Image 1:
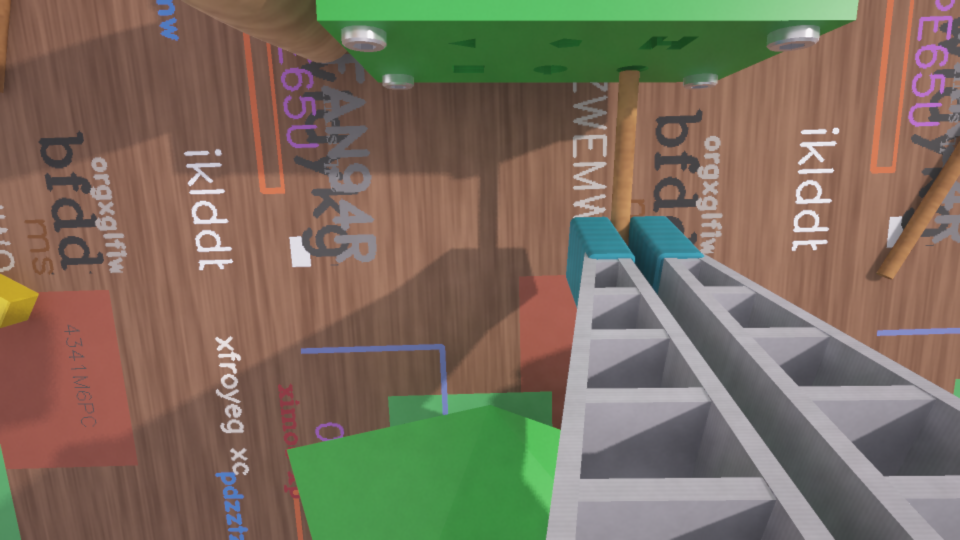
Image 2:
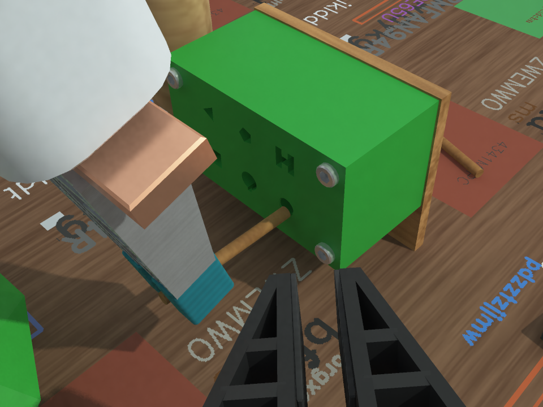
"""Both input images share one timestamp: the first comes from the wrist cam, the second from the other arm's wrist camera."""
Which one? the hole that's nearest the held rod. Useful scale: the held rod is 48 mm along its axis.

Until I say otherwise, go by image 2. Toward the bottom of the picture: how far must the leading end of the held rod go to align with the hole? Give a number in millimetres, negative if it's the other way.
-1.3
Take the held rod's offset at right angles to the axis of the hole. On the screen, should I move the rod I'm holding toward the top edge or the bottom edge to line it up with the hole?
top
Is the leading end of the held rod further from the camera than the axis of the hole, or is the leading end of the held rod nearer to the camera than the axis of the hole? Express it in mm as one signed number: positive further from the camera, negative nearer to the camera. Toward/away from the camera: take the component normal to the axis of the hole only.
1.7
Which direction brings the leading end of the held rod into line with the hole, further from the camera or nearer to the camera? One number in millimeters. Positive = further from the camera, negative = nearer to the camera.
-1.7
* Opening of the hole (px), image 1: [632, 69]
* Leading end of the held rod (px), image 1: [629, 72]
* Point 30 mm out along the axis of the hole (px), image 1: [624, 215]
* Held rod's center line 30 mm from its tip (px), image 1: [620, 215]
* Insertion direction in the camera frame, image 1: [0.00, -0.99, -0.17]
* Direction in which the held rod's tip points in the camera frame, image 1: [0.01, -0.99, -0.17]
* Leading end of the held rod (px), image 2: [285, 211]
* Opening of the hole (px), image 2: [285, 206]
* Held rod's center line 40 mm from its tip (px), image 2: [184, 283]
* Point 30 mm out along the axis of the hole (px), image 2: [211, 259]
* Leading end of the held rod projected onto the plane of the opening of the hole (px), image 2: [286, 211]
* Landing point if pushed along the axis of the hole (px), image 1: [629, 71]
